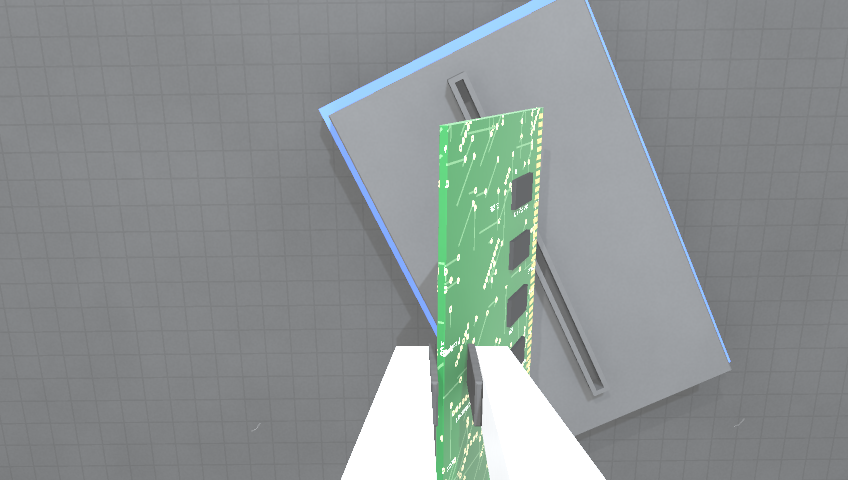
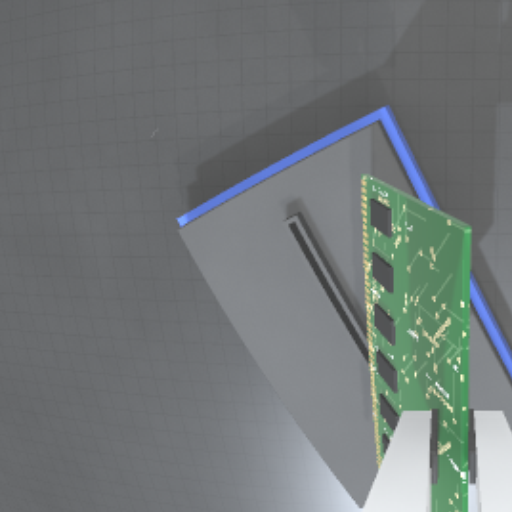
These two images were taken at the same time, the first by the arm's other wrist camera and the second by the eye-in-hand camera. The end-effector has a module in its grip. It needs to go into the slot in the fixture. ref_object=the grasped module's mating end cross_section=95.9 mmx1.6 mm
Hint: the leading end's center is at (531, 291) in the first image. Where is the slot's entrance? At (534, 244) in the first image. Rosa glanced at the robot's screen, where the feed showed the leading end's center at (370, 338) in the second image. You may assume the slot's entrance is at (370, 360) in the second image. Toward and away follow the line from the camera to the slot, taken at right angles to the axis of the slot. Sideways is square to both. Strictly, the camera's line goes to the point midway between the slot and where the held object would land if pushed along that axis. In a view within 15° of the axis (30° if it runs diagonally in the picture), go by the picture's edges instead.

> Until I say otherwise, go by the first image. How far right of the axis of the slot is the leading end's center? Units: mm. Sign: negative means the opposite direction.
-7.0
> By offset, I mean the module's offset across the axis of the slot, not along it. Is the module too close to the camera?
No.
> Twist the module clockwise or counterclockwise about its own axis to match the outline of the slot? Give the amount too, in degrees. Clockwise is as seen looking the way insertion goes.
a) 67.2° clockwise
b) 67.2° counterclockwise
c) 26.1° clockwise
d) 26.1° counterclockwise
d
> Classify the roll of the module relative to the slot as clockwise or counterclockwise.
clockwise
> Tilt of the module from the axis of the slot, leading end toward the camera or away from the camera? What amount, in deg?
14.9° away
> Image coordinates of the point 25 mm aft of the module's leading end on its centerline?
(500, 324)
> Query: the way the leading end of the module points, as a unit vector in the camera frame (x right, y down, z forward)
[0.45, -0.22, 0.87]
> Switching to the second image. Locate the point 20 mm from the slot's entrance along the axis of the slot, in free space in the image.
(361, 394)
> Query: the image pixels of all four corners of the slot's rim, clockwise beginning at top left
(291, 230), (297, 226), (442, 467), (435, 469)
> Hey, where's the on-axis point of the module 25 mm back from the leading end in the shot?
(403, 377)
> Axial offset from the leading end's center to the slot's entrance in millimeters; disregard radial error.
7.0 mm
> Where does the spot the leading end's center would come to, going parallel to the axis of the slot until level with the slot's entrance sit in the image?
(373, 328)
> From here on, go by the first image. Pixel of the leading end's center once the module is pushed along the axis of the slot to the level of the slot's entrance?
(526, 282)
